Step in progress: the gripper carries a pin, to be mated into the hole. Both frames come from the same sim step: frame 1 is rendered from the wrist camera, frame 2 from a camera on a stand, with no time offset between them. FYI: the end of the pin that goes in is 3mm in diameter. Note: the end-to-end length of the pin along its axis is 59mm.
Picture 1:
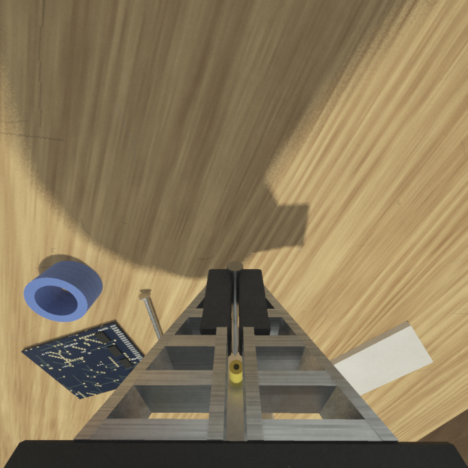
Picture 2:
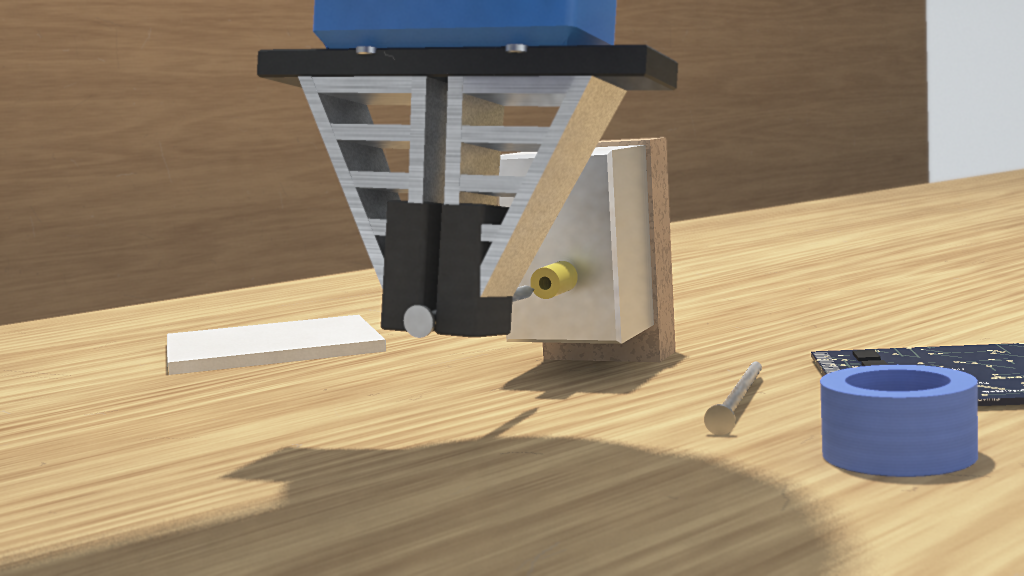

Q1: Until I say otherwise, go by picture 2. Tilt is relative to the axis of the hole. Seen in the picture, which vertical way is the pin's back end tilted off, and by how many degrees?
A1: Up, 2.4°
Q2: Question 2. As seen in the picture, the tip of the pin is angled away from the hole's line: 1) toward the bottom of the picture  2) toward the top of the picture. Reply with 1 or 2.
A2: 1
